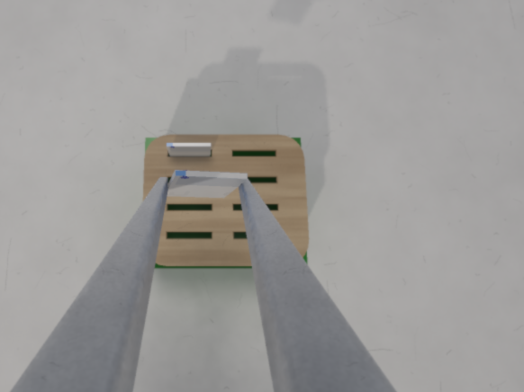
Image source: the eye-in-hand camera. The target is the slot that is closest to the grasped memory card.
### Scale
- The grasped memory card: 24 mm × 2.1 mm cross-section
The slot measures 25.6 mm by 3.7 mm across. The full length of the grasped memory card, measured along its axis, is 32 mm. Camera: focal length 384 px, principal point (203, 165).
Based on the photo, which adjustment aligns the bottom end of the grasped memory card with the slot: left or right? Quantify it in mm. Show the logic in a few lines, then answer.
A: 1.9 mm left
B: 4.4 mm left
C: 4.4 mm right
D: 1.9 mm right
Leading end at (194, 194), slot at (189, 207)
Gap along the axis ≈ 65.6 mm
Pushed straight in, it lands at (197, 210)
Its miss has a component of 7.8 px right
Scale that way ≈ 1.76 px/mm
Offset = 7.8 / 1.76 = 4.4 mm
=> B

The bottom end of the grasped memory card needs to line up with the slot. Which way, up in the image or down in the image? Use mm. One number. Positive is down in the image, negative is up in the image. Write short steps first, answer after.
Leading end at (194, 194), slot at (189, 207)
Gap along the axis ≈ 65.6 mm
Pushed straight in, it lands at (197, 210)
Its miss has a component of 2.9 px down in the image
Scale that way ≈ 1.76 px/mm
Offset = 2.9 / 1.76 = 1.6 mm
=> -1.6

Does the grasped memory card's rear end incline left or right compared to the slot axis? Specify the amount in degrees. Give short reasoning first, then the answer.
Leading end at (194, 194)
30 mm back along its center line: (210, 176)
If it were straight, that would be at (192, 182)
The difference has a component of 17.9 px right
At about 3.07 px/mm, that's 17.9 / 3.07 = 5.8 mm
Its rear end leans asin(5.8 / 30) = 11° that way, so its leading end points left
=> right, 11 degrees

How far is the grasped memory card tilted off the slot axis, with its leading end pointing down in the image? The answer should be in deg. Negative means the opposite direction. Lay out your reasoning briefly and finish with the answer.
Leading end at (194, 194)
30 mm back along its center line: (210, 176)
If it were straight, that would be at (192, 182)
The difference has a component of 6.6 px up in the image
At about 3.02 px/mm, that's 6.6 / 3.02 = 2.2 mm
Its rear end leans asin(2.2 / 30) = 4° that way, so its leading end points down in the image
=> 4
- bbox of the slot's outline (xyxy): [166, 203, 212, 210]
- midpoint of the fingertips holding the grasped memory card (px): (203, 183)
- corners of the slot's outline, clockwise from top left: (167, 203), (211, 203), (212, 210), (166, 210)
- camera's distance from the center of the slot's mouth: 22.0 cm
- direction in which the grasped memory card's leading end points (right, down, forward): [-0.19, 0.27, 0.94]
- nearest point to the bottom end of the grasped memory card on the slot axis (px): (183, 190)
